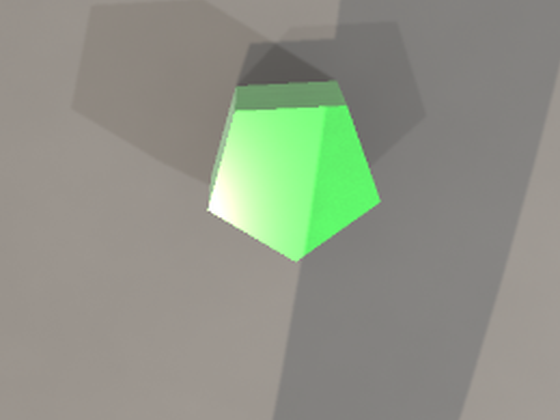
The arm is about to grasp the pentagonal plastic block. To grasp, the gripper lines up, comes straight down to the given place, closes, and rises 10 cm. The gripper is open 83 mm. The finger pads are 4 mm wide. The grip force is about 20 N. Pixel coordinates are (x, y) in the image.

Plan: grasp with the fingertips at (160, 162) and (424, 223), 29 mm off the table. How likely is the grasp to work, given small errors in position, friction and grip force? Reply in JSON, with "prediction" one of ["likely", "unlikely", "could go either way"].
{"prediction": "could go either way"}
